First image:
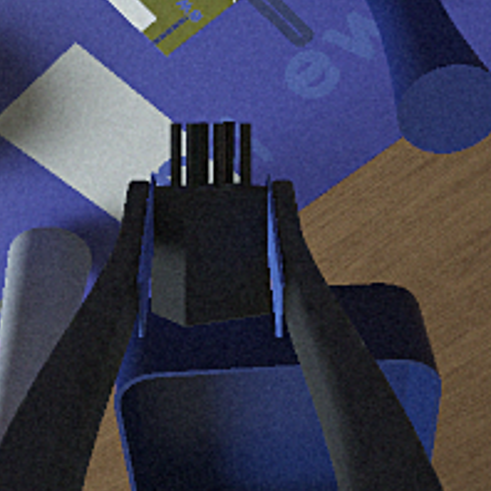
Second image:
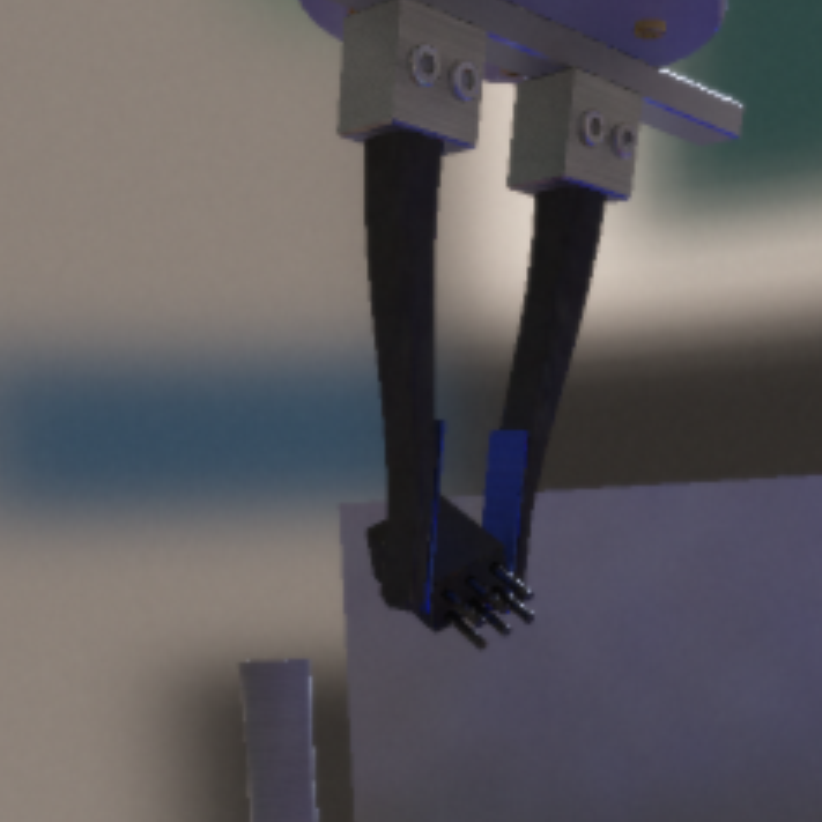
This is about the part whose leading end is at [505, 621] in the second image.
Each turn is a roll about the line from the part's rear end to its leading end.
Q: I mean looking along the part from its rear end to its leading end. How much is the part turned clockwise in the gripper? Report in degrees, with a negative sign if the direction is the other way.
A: 31
